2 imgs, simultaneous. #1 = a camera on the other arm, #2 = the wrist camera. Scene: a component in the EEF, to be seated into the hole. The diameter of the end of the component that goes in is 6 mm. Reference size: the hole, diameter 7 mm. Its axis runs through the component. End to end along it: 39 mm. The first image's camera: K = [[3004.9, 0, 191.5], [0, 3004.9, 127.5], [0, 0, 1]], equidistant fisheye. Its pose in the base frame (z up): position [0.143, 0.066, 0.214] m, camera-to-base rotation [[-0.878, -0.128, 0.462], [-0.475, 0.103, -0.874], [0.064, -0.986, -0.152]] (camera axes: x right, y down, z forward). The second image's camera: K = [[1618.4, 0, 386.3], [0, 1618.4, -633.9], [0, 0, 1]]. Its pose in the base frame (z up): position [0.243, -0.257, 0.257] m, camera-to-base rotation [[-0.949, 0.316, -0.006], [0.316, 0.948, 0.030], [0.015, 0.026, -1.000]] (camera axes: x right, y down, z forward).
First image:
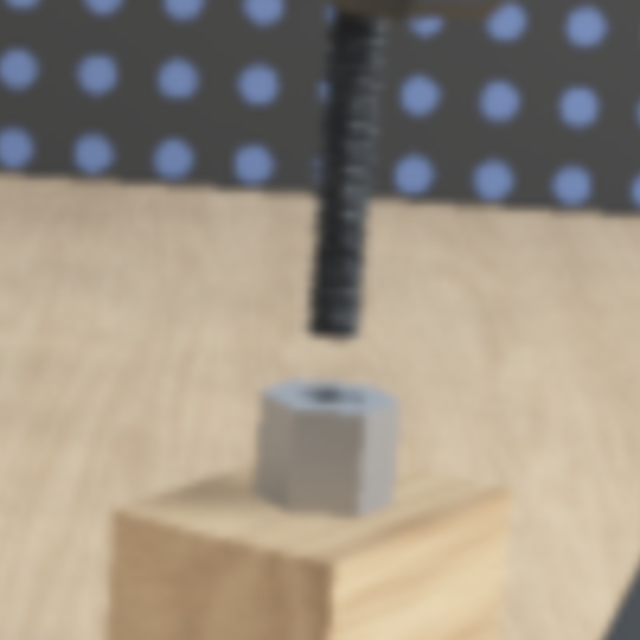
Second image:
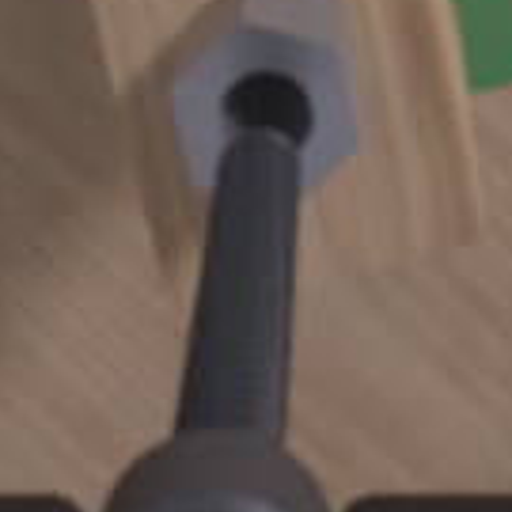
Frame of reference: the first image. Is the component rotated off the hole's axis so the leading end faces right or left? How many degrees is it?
left, 0.1 degrees
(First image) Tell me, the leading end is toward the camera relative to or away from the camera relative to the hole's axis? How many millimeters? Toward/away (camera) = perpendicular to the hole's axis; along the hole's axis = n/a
toward, 0.3 mm
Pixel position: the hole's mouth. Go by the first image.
[330, 395]
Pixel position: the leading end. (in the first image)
[332, 335]
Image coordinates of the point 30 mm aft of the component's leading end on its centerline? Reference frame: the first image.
[354, 41]
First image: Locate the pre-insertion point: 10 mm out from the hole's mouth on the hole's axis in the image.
[338, 299]
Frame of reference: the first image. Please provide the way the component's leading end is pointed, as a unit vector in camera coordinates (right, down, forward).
[-0.07, 0.99, 0.15]
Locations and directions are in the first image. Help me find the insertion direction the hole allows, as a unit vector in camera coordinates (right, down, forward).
[-0.06, 0.99, 0.15]
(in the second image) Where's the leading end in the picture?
[259, 168]
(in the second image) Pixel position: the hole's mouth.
[265, 117]
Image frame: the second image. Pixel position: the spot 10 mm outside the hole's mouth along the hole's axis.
[256, 191]
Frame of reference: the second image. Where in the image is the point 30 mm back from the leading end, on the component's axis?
[223, 483]
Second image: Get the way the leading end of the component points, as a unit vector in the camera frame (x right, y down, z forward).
[-0.02, -0.03, 1.00]
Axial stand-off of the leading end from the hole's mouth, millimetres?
6.4 mm
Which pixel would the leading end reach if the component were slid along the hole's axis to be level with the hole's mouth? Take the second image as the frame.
[265, 122]
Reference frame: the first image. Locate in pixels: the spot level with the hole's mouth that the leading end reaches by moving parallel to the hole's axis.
[328, 396]
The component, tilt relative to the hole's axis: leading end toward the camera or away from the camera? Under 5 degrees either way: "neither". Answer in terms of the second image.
neither
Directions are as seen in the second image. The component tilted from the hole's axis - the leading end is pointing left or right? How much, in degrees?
left, 0.1 degrees
